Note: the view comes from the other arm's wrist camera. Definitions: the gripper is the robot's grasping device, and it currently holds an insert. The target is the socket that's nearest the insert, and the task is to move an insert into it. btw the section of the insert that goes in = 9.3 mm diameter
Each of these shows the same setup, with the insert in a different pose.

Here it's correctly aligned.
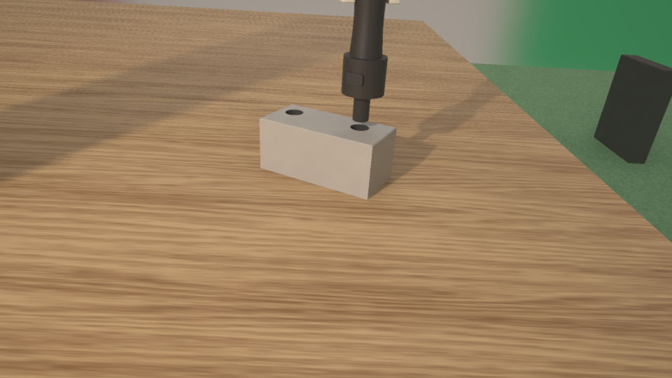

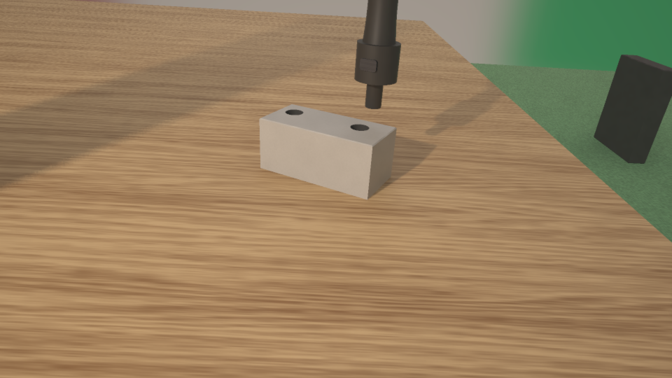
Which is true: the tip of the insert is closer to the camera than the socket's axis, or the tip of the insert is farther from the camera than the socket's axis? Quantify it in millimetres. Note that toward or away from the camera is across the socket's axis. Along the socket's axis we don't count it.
6 mm farther

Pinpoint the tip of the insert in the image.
[372, 106]

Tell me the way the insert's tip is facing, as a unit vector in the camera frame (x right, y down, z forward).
[-0.05, 0.88, 0.46]

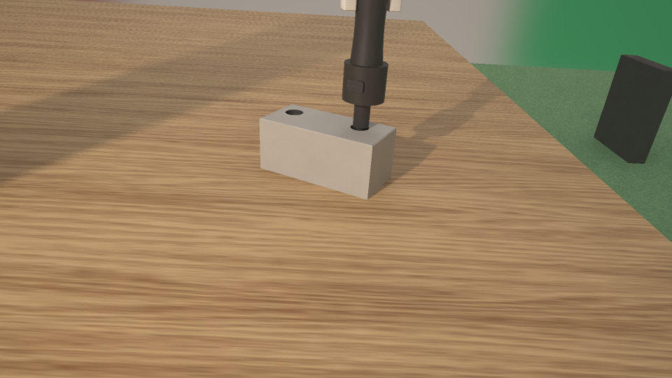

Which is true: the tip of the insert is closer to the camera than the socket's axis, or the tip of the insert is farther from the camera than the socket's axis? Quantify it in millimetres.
0 mm

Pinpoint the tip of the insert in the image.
[360, 125]

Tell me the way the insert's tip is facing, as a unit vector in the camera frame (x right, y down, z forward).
[-0.06, 0.88, 0.46]

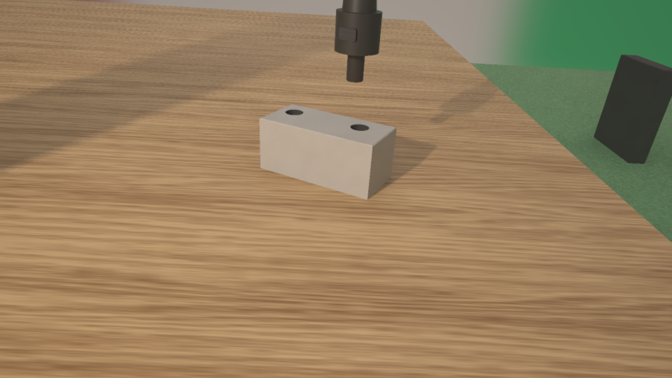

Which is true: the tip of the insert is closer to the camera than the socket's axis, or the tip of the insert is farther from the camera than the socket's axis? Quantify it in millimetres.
1 mm farther

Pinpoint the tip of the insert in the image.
[354, 80]

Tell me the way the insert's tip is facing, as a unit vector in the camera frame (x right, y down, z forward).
[-0.05, 0.88, 0.47]

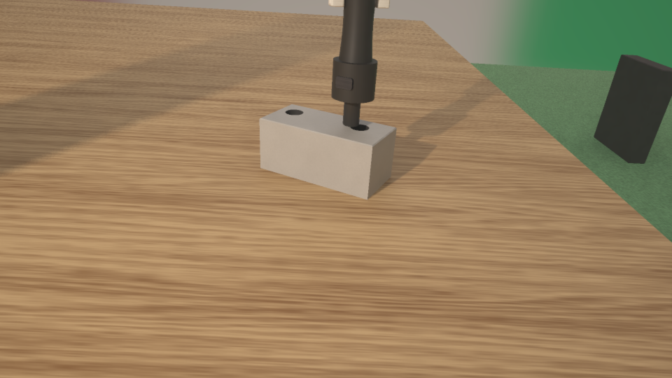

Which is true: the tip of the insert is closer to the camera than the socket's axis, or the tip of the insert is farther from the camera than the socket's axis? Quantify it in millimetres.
3 mm closer

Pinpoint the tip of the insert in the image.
[350, 124]

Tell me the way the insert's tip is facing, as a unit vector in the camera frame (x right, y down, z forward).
[-0.05, 0.89, 0.45]

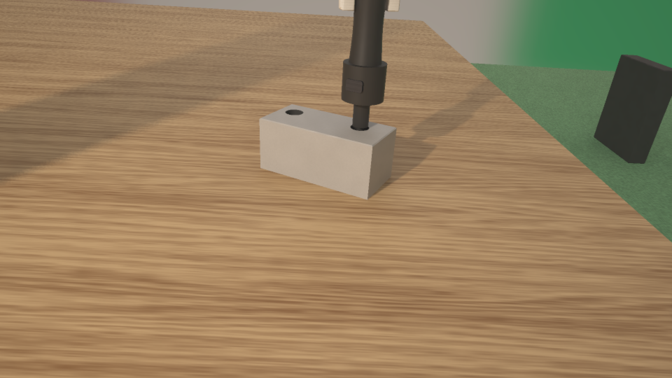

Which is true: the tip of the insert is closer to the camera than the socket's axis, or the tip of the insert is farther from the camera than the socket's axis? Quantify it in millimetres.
1 mm farther

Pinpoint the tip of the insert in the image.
[360, 125]

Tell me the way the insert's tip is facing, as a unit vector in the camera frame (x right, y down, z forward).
[-0.05, 0.88, 0.47]

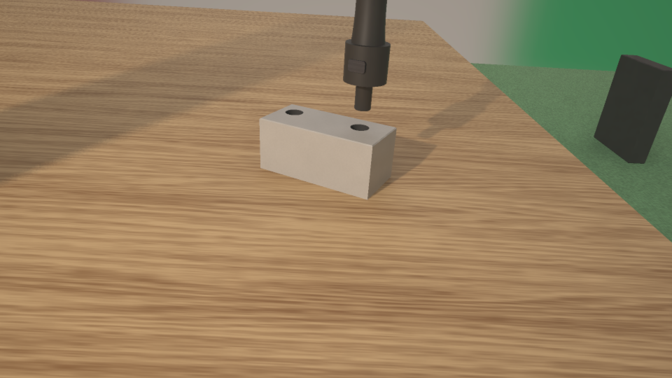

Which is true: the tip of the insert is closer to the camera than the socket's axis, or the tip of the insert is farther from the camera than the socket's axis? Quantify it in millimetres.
1 mm closer

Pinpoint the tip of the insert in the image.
[362, 108]

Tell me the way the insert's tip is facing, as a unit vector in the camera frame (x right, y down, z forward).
[-0.05, 0.88, 0.46]

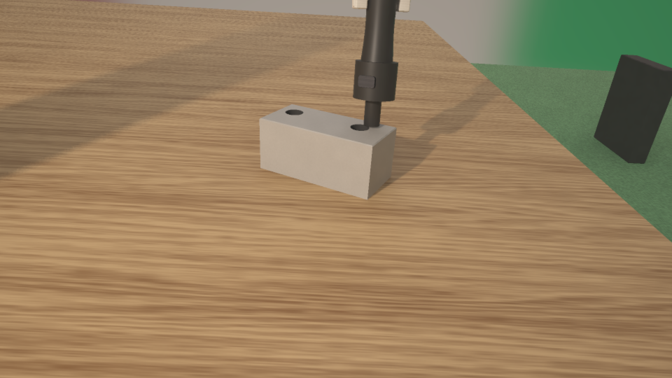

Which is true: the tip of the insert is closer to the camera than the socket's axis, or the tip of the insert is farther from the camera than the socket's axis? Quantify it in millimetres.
3 mm farther

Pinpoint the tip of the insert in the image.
[371, 125]

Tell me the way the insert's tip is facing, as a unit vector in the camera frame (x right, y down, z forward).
[-0.06, 0.94, 0.34]
